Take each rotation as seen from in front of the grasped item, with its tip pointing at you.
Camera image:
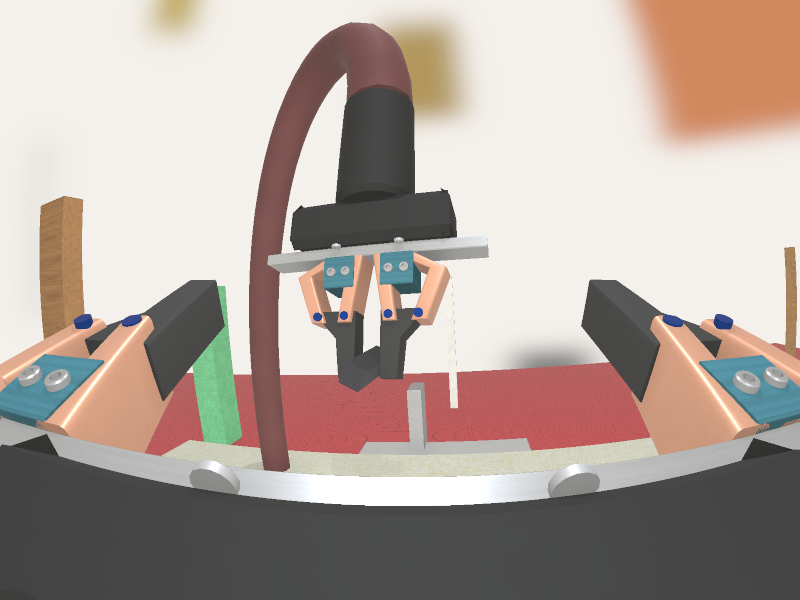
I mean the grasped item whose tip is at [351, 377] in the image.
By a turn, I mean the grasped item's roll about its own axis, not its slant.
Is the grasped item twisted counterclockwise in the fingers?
no
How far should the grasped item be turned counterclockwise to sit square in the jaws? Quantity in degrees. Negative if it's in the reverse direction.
26
